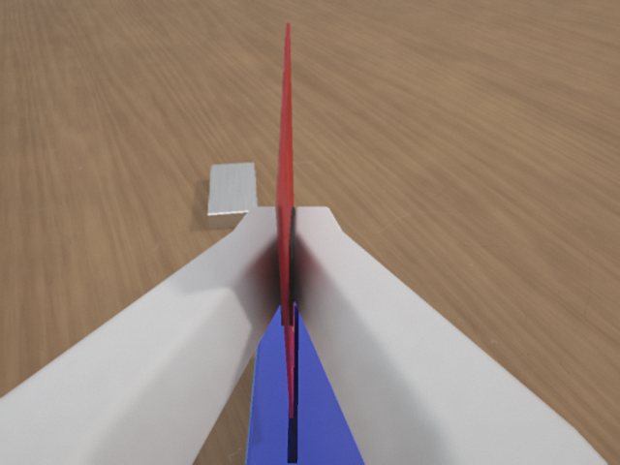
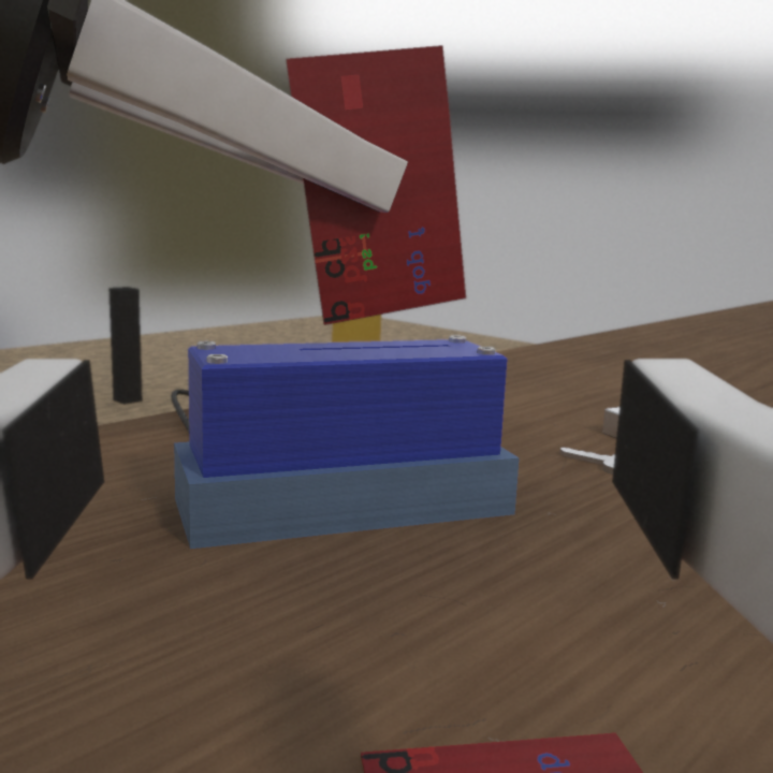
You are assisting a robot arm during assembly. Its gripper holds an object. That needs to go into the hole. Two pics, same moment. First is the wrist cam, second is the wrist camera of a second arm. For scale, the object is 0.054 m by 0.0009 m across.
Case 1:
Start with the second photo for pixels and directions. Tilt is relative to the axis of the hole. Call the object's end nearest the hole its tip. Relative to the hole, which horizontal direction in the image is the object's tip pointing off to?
Right

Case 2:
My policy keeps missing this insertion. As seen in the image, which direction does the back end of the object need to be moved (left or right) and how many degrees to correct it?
Right, 9 degrees

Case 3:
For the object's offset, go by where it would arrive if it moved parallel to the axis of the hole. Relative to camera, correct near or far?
Near

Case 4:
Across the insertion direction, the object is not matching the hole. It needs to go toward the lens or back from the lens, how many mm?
Toward the lens, 2.8 mm.

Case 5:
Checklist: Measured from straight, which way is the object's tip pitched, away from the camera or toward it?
The tip is pitched 3° away from the camera.

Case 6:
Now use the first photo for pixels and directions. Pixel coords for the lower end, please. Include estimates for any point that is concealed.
(292, 330)

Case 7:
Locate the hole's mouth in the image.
(293, 372)

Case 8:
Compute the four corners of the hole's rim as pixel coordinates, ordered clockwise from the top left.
(291, 305), (299, 305), (297, 463), (287, 463)

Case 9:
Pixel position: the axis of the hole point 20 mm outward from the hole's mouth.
(293, 334)

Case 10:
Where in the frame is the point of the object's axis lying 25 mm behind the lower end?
(291, 286)

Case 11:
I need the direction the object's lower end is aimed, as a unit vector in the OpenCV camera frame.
[0.00, 0.66, 0.75]

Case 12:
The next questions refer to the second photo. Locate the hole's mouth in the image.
(376, 347)

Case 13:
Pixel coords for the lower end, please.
(396, 311)

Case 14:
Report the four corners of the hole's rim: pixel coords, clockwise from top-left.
(298, 348), (447, 344), (450, 346), (300, 350)

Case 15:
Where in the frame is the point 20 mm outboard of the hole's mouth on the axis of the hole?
(378, 290)

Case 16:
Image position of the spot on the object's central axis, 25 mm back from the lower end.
(388, 240)

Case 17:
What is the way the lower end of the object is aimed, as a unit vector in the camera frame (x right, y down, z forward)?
[0.12, 0.95, 0.28]

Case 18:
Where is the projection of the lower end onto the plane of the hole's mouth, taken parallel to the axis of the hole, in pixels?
(395, 346)

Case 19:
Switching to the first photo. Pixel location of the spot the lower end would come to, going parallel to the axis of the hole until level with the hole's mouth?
(293, 353)

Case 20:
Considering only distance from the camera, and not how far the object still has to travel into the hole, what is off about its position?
It is too far from the camera

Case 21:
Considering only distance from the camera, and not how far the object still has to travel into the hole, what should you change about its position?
Move it closer to the camera
